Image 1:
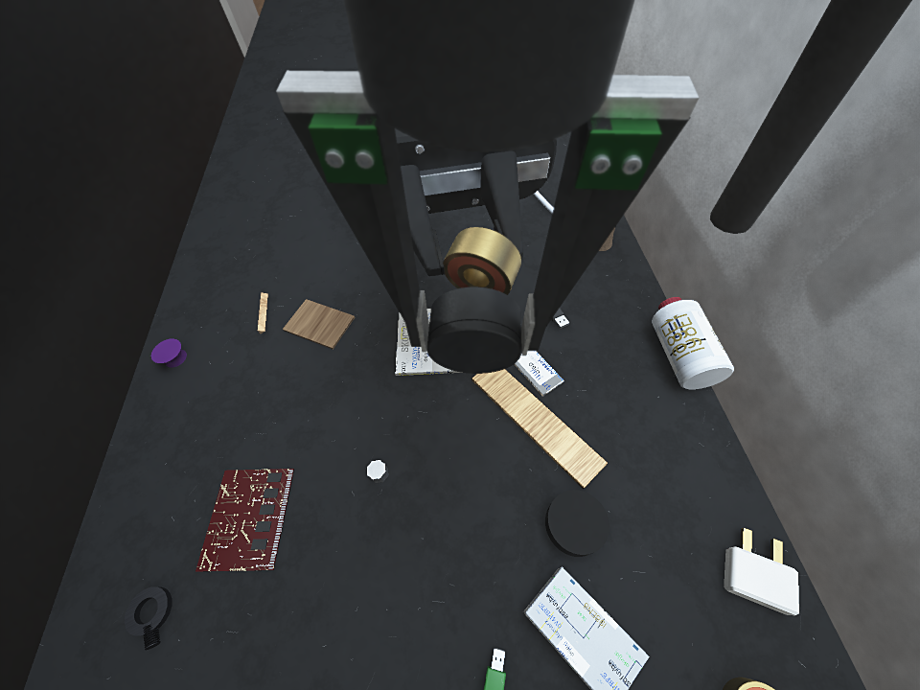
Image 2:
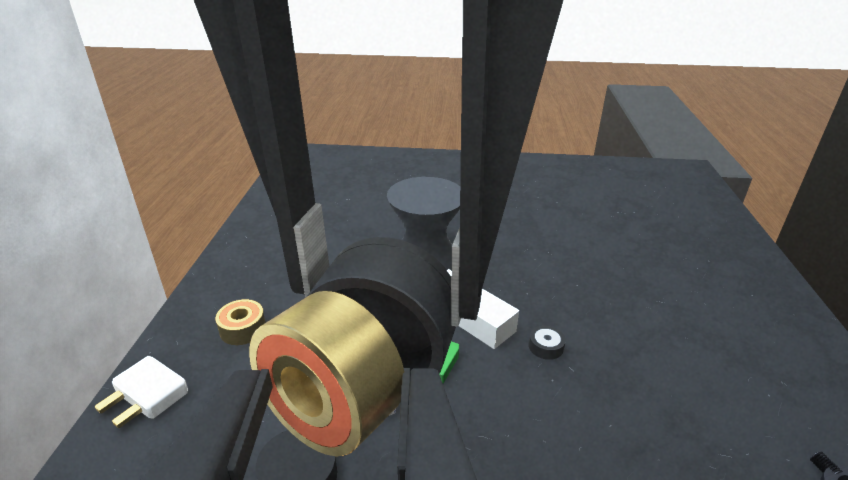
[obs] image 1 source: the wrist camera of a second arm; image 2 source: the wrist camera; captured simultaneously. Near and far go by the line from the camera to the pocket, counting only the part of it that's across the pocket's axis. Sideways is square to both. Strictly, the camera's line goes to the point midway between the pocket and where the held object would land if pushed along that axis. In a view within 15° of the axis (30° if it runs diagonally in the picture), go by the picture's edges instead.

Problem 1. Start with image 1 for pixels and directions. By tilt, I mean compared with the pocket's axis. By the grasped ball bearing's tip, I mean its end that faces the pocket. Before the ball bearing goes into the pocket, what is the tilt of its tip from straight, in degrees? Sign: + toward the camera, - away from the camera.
-3°
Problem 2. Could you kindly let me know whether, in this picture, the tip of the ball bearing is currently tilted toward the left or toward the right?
The tip is tilted toward the left.
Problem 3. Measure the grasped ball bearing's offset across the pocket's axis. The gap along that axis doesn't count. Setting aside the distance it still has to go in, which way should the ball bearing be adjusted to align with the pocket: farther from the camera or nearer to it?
Farther
